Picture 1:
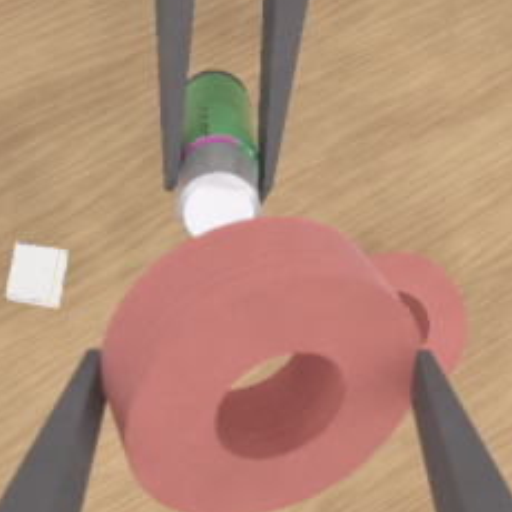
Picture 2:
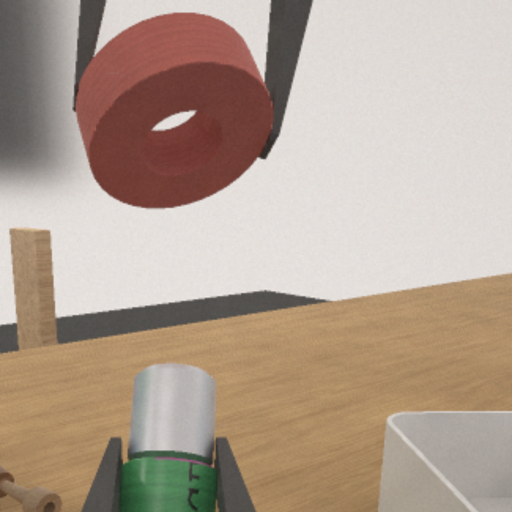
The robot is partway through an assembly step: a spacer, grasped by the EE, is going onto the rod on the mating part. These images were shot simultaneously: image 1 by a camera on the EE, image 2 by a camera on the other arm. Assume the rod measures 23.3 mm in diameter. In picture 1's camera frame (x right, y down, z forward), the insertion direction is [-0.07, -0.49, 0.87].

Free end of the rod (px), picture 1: x=218, y=214
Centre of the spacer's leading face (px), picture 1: x=244, y=340
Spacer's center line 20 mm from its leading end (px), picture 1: x=281, y=406
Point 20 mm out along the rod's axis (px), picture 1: x=220, y=248
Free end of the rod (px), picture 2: x=175, y=376
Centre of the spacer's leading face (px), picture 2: x=182, y=145
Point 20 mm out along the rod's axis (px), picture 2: x=179, y=312
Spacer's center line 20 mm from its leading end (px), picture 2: x=166, y=99
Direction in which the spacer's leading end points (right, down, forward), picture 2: [0.26, 0.89, -0.38]
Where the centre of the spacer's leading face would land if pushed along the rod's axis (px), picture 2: x=167, y=364
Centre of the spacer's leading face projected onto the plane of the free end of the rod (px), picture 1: x=232, y=188

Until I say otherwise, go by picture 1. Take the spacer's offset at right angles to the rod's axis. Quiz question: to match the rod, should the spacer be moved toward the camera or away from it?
Away from it

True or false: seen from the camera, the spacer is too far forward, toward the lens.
True

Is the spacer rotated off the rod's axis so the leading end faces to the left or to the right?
Left

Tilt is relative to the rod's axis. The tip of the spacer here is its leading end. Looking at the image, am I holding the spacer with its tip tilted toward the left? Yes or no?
Yes

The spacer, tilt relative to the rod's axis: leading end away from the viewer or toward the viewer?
Toward

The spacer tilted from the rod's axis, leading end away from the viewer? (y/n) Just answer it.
No

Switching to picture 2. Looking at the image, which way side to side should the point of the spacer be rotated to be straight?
Left
